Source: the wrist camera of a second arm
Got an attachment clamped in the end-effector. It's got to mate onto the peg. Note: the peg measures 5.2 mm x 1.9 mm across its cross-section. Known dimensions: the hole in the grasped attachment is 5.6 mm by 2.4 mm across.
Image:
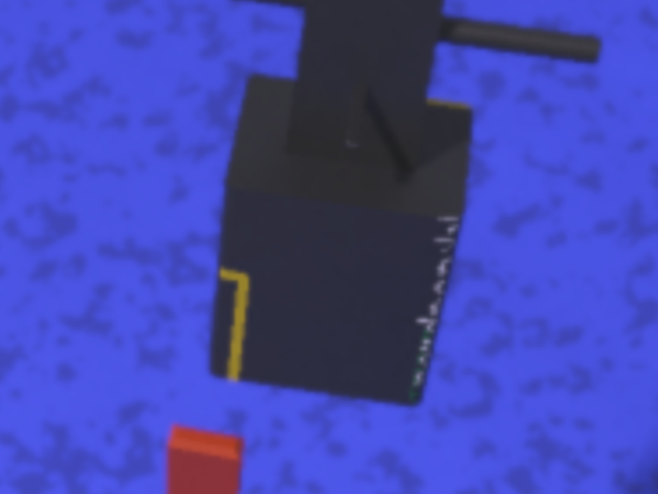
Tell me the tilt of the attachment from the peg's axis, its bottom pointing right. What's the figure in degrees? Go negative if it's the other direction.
-1

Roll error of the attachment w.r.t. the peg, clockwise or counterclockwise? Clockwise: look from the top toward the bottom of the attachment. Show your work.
Across its bottom, its midline runs from (217, 321) to (427, 352)
Matched to the peg, that would run from (218, 318) to (426, 356)
So it's rolled about 3° counterclockwise
Final answer: counterclockwise

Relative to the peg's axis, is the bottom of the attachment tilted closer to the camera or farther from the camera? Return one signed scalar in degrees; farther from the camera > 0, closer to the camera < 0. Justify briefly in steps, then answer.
If it were straight, the attachment would be seen about 37° from end-on
It's seen about 47° from end-on
Its top leans 47 - 37 = 10° farther from the camera, so its bottom points closer to the camera
Final answer: -10

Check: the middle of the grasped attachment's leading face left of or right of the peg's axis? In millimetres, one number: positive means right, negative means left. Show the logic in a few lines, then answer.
Bottom at (322, 337), peg at (206, 437)
Gap along the axis ≈ 2.0 mm
Pushed straight on, it lands at (319, 354)
Its miss has a component of 104.8 px right
Scale that way ≈ 14.2 px/mm
Offset = 104.8 / 14.2 = 7.4 mm
Final answer: 7.4

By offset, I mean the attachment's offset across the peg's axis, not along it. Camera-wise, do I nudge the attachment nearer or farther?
nearer

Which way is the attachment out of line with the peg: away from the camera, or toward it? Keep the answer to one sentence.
It is out of line away from the camera.
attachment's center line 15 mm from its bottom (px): (348, 166)
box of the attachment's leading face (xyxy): [205, 266, 433, 412]
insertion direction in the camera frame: [-0.02, 0.47, 0.88]
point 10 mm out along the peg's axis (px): (211, 350)
